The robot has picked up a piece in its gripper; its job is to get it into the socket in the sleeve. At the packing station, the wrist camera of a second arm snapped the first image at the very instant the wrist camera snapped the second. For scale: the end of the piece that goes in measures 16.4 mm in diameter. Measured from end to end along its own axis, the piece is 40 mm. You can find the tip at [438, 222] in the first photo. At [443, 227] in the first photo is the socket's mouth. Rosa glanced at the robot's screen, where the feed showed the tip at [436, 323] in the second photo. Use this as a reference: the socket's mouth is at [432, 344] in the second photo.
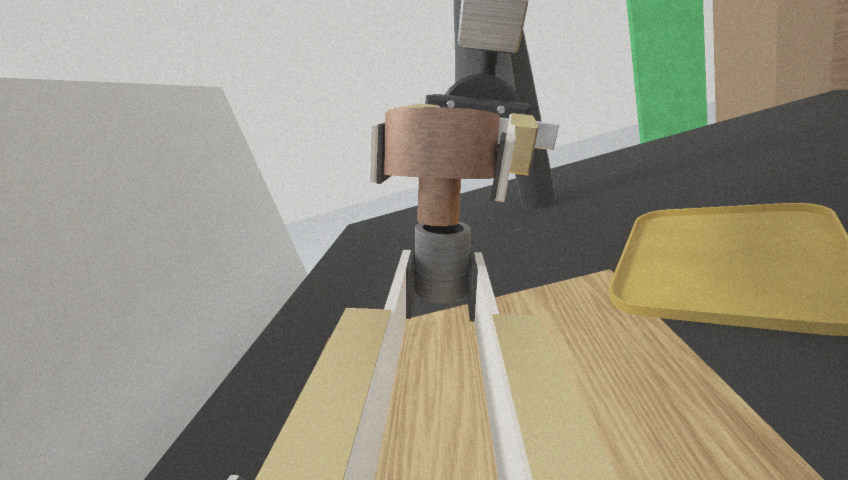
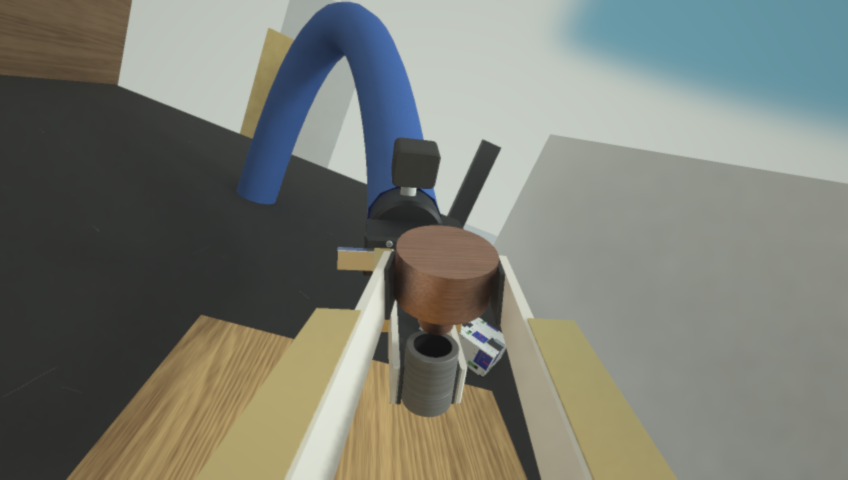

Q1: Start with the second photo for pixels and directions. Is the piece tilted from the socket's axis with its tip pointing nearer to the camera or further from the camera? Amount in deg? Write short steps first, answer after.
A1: Tip at [436, 323]
30 mm back along its center line: [444, 269]
If it were straight, that would be at [443, 264]
The difference has a component of 4.2 px nearer to the camera
At about 0.95 px/mm, that's 4.2 / 0.95 = 4.4 mm
Its rear end leans asin(4.4 / 30) = 8° that way, so its tip points further from the camera
Answer: Further, 8°

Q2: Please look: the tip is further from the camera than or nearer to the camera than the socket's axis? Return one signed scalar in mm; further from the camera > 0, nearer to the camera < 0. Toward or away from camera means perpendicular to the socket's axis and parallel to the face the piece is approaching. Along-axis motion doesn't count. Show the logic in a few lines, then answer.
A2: The second photo: tip at [436, 323], socket at [432, 344]
The first photo: tip at [438, 222], socket at [443, 227]
Let g be the gap along the axis, d the offset away from the second photo's camera, and s the offset to the right in the second photo
s ≈ 0.2 mm
In the second photo it looks 9.7 mm out along the axis: 0.81 g + 0.59 d = 9.7
In the first photo it looks 1.8 mm out along the axis: 0.95 g - 0.31 d + 0.06 s = 1.8
Solving: g = 5.0 mm, d = 9.6 mm
Answer: 9.6

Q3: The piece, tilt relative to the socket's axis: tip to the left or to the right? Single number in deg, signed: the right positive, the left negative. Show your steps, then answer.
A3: Tip at [436, 323]
30 mm back along its center line: [444, 269]
If it were straight, that would be at [443, 264]
The difference has a component of 1.7 px to the right
At about 2.33 px/mm, that's 1.7 / 2.33 = 0.7 mm
Its rear end leans asin(0.7 / 30) = 1° that way, so its tip points to the left
Answer: -1
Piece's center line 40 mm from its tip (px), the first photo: [442, 116]
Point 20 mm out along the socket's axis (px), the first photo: [444, 180]
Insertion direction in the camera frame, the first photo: [-0.02, 0.94, 0.35]
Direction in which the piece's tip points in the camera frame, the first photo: [-0.03, 0.98, 0.20]
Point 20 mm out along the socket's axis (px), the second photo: [437, 305]
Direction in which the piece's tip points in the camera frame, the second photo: [-0.11, 0.87, 0.48]
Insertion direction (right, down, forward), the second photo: [-0.10, 0.93, 0.34]
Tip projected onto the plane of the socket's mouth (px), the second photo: [434, 332]
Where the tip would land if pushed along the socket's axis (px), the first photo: [437, 234]

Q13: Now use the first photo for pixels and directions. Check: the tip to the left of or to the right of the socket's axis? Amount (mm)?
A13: Left, 2.1 mm
